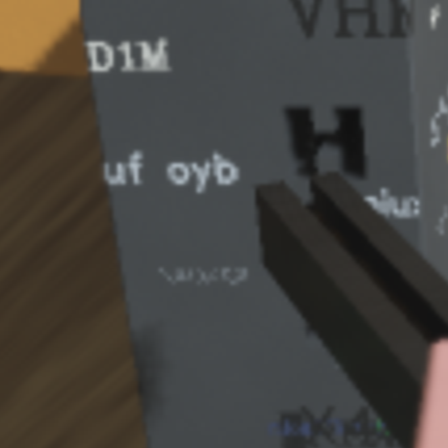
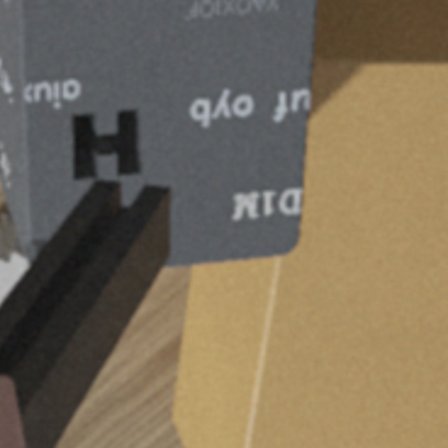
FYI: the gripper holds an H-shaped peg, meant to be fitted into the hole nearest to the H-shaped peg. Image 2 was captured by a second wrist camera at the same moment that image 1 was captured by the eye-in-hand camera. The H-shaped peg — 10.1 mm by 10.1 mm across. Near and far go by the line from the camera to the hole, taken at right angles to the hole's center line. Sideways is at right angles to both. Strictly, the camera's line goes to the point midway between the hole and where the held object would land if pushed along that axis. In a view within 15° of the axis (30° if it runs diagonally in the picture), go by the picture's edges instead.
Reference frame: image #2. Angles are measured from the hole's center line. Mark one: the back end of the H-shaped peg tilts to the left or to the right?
left
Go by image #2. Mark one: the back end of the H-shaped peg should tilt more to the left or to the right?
right
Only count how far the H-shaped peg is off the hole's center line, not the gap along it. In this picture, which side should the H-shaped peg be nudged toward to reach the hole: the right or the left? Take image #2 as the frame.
It should be nudged toward the right.
